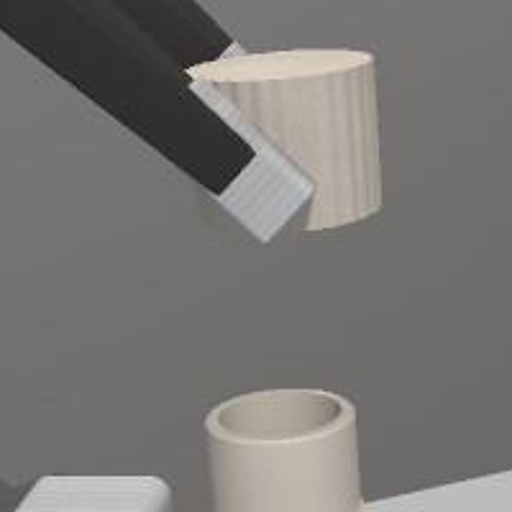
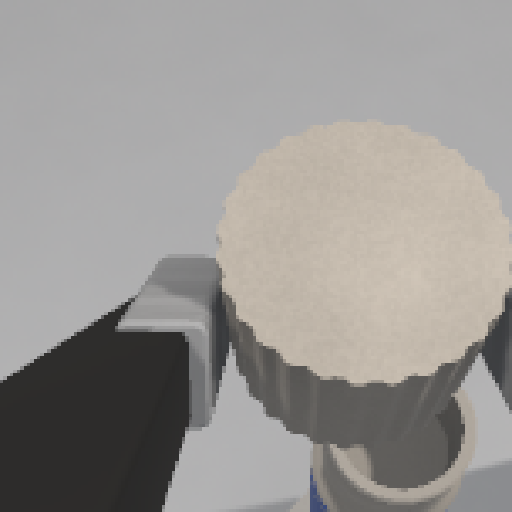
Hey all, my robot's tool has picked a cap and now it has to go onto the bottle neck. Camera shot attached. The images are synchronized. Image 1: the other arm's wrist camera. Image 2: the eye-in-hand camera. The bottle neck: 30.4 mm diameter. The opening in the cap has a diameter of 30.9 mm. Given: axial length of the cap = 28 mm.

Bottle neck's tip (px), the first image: (279, 413)
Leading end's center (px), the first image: (289, 210)
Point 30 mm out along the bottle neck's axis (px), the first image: (267, 268)
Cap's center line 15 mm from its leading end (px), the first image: (283, 133)
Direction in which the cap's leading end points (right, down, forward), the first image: [0.08, 0.91, 0.41]
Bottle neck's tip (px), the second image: (402, 427)
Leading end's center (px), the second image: (352, 331)
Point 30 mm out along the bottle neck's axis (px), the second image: (423, 374)
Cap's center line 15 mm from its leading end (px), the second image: (359, 288)
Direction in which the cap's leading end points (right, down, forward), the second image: [0.02, 0.47, 0.88]
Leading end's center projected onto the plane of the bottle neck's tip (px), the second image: (341, 408)
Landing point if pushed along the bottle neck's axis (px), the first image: (303, 392)
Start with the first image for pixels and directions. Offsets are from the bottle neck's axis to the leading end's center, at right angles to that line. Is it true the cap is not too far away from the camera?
No
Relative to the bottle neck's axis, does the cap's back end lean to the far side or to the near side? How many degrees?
Near side, 1°
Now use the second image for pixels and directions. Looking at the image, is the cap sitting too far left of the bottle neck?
Yes
